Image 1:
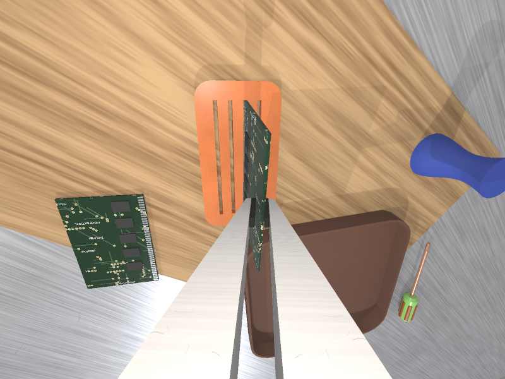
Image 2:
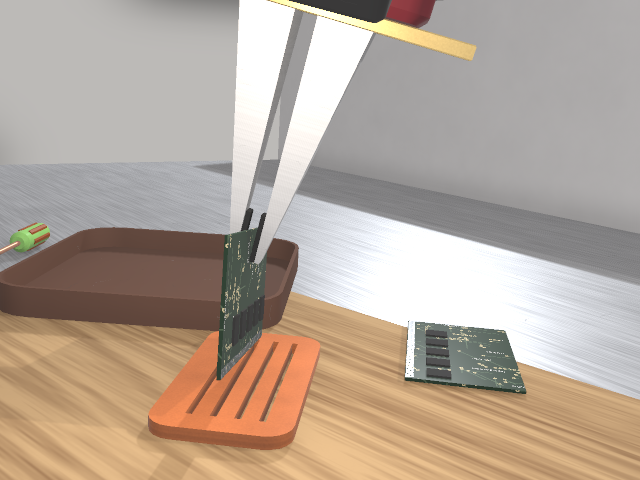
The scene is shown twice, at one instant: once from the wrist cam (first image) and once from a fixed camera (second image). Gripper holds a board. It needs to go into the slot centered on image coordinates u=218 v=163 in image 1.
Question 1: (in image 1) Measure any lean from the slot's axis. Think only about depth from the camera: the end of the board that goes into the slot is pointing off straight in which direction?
Toward the camera
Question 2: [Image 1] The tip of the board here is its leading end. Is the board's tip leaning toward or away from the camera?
It's leaning toward the camera.
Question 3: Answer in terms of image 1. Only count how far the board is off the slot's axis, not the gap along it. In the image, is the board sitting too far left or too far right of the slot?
Right
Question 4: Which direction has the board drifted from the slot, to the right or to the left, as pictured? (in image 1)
It has drifted to the right.
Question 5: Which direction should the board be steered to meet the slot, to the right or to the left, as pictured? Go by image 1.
It should be steered to the left.
